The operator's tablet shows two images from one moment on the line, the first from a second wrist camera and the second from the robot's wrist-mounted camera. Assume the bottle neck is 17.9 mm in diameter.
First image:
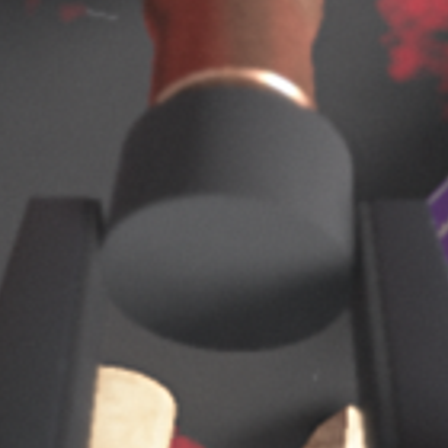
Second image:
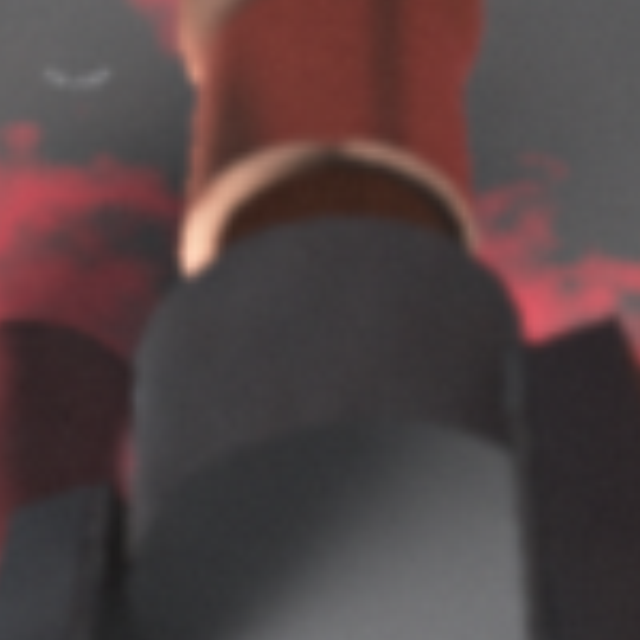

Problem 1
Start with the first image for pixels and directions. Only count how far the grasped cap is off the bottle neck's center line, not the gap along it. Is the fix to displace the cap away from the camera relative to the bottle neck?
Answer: Yes

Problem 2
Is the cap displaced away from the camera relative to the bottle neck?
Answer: No

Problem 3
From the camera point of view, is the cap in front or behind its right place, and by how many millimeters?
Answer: In front, 1.5 mm

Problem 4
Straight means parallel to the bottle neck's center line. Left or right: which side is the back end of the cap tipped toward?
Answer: Left
